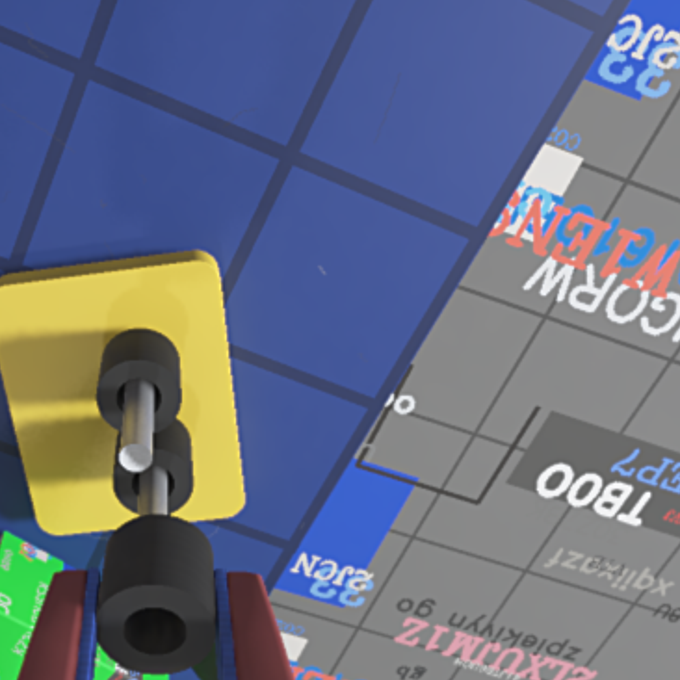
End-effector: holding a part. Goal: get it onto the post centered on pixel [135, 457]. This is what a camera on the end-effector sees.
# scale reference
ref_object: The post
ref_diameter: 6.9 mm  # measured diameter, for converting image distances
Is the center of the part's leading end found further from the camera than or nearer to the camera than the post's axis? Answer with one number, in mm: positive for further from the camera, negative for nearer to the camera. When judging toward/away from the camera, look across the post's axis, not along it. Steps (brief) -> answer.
Leading end at (159, 556), post at (135, 457)
Gap along the axis ≈ 22.1 mm
Pushed straight on, it lands at (159, 488)
Its miss has a component of 29.8 px further from the camera
Scale that way ≈ 3.97 px/mm
Offset = 29.8 / 3.97 = 7.5 mm
So: 7.5
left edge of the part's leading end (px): (105, 553)
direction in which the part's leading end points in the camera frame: [0.05, -0.44, 0.90]
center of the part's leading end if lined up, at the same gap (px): (132, 523)
